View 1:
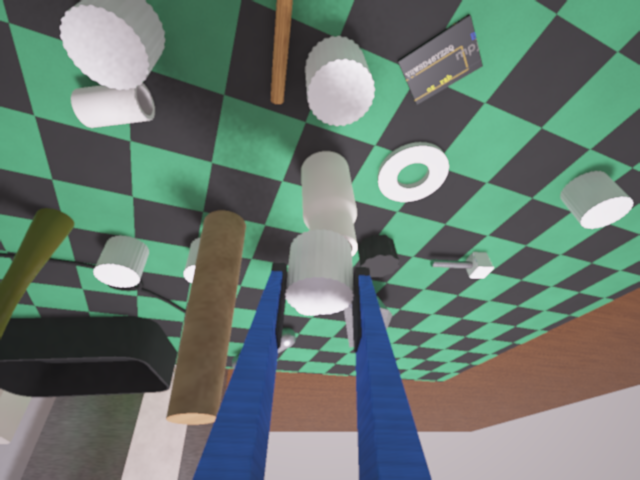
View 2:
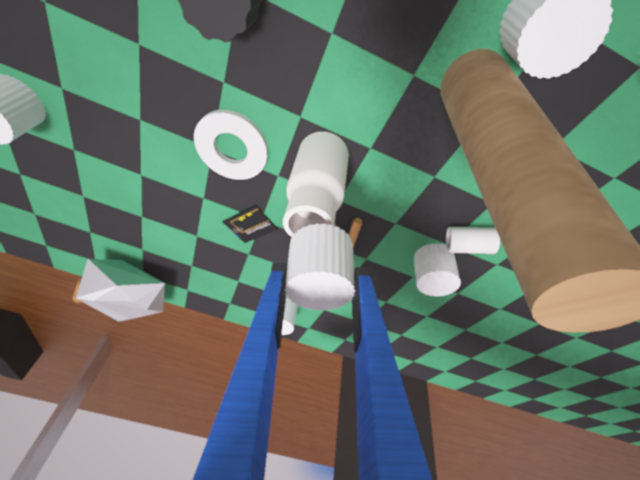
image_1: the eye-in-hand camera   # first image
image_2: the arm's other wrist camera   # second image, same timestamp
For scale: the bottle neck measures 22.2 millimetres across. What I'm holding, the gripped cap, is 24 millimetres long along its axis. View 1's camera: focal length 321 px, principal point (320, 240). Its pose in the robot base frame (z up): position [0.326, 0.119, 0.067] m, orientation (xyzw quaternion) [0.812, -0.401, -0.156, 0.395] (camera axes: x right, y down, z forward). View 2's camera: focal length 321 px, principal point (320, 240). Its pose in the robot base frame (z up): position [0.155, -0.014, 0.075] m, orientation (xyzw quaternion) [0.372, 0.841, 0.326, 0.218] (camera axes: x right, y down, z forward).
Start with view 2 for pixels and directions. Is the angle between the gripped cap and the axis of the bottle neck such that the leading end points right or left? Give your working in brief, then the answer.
Leading end at (321, 245)
20 mm back along its center line: (320, 283)
If it were straight, that would be at (315, 282)
The difference has a component of 4.9 px right
At about 2.52 px/mm, that's 4.9 / 2.52 = 1.9 mm
Its rear end leans asin(1.9 / 20) = 5° that way, so its leading end points left
=> Left
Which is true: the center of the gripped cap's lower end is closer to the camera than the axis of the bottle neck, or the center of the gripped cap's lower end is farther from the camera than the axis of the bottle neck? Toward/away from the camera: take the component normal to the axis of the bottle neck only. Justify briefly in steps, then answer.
View 2: leading end at (321, 245), bottle neck at (308, 226)
View 1: leading end at (321, 250), bottle neck at (333, 250)
Let g be the gap along the axis, d the offset away from view 2's camera, and s the offset to the right in view 2
s ≈ 7.3 mm
In view 2 it looks 7.1 mm out along the axis: 0.7 g + 0.72 d - 0.03 s = 7.1
In view 1 it looks -0.5 mm out along the axis: 0.79 g - 0.59 d - 0.15 s = -0.5
Solving: g = 4.8 mm, d = 5.5 mm
=> Farther
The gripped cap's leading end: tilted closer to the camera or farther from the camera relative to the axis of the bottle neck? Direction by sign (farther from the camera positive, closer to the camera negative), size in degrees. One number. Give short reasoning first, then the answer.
Leading end at (321, 245)
20 mm back along its center line: (320, 283)
If it were straight, that would be at (315, 282)
The difference has a component of 0.7 px farther from the camera
At about 1.5 px/mm, that's 0.7 / 1.5 = 0.5 mm
Its rear end leans asin(0.5 / 20) = 1° that way, so its leading end points closer to the camera
=> -1
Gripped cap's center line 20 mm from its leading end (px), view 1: (319, 288)
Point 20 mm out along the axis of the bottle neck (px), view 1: (338, 286)
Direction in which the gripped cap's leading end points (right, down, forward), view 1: [0.03, -0.74, 0.67]
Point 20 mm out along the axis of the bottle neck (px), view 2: (300, 260)
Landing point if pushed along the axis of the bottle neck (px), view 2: (322, 237)
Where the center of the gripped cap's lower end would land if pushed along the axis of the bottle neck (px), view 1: (320, 242)
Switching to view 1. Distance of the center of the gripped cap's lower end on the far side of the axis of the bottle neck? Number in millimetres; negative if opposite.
-6.9
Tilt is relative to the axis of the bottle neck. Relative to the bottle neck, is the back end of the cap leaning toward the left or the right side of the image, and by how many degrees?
Toward the left side, 5 degrees
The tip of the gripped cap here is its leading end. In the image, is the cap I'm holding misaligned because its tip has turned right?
Yes
